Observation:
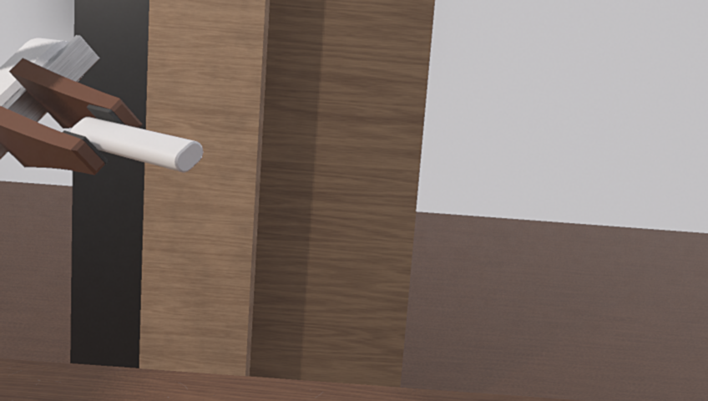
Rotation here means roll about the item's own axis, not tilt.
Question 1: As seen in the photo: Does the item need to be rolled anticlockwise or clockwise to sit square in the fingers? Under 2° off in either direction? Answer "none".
anticlockwise

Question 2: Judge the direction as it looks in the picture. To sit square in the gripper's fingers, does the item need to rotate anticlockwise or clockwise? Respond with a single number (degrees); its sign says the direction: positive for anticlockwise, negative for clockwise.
8

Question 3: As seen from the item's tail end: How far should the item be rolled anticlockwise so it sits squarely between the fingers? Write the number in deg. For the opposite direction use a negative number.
-8

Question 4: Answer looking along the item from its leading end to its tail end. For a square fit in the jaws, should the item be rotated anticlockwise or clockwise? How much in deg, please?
anticlockwise, 8°
